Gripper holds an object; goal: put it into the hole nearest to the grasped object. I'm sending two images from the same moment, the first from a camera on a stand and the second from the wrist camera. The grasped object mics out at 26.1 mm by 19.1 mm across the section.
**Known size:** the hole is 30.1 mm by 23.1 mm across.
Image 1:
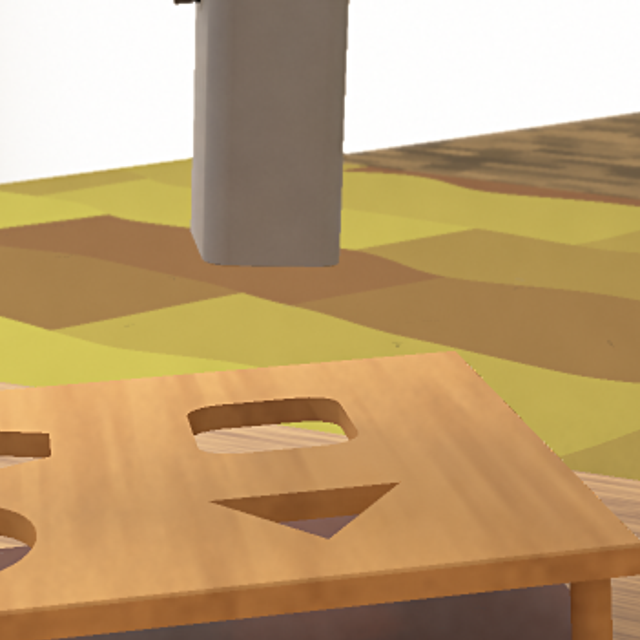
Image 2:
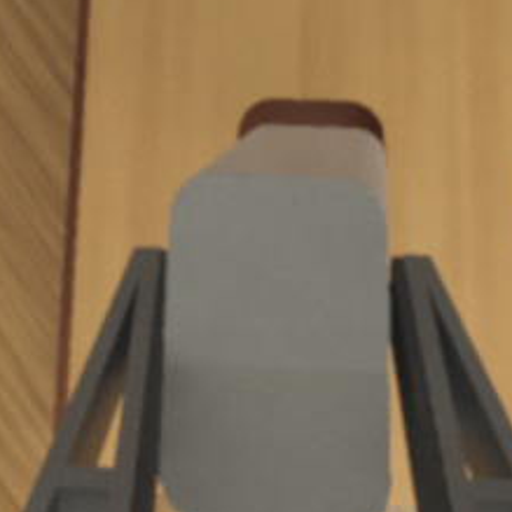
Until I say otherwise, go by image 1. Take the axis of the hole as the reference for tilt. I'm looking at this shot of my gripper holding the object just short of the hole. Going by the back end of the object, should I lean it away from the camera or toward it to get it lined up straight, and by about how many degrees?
Away from the camera, 3°

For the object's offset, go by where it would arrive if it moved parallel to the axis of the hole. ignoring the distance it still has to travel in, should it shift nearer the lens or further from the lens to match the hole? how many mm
further from the lens, 1.5 mm

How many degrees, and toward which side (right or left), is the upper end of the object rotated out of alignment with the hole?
6° to the right

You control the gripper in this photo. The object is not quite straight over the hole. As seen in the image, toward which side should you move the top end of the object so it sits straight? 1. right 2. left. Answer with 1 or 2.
2

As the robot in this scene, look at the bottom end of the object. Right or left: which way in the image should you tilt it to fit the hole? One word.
right

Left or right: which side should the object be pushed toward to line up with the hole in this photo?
left
